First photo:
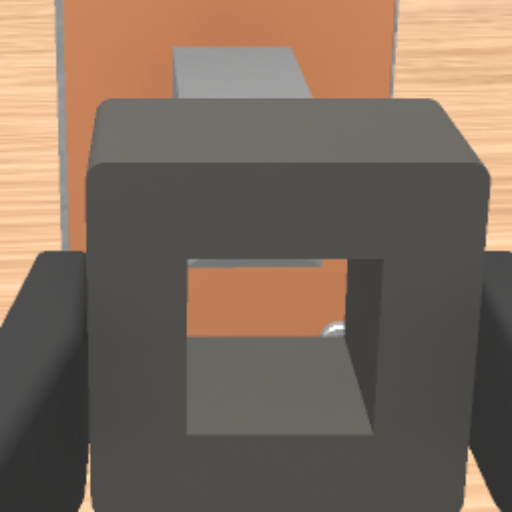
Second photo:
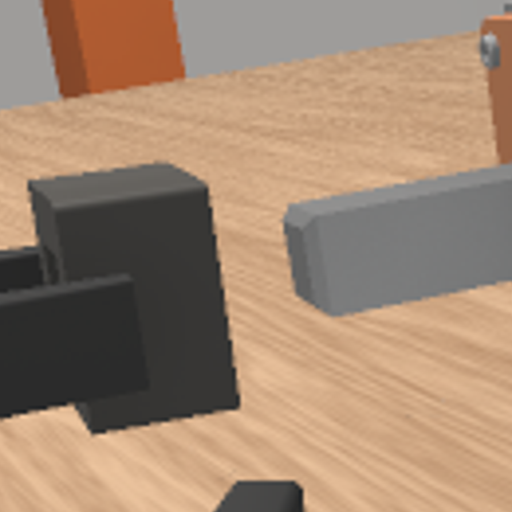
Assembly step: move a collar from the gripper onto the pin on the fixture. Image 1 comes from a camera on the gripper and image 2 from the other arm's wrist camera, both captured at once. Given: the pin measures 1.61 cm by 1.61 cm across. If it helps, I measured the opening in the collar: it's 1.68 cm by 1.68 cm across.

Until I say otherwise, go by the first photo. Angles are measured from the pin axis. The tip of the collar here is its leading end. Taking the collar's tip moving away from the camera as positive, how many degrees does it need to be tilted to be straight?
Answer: -2°
